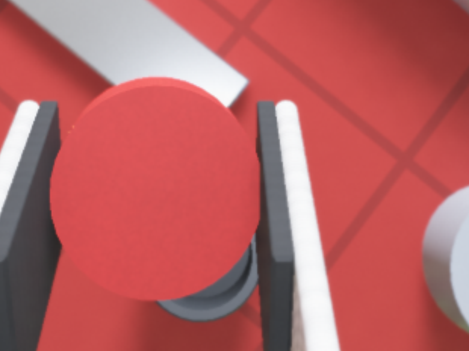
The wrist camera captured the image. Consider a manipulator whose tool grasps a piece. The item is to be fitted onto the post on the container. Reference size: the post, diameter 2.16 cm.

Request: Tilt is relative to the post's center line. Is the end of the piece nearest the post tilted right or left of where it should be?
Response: left

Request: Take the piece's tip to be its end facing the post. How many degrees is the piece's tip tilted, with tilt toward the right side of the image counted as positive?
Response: -4°

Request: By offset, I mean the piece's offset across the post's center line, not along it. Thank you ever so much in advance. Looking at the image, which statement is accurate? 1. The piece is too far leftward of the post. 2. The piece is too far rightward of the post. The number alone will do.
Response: 1

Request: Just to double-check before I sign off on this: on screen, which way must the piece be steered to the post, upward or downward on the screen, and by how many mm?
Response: Downward, 14.0 mm

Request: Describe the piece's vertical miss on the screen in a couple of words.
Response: Too far up

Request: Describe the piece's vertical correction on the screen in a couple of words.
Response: Move it down

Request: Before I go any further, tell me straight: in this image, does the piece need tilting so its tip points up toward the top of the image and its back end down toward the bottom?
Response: No
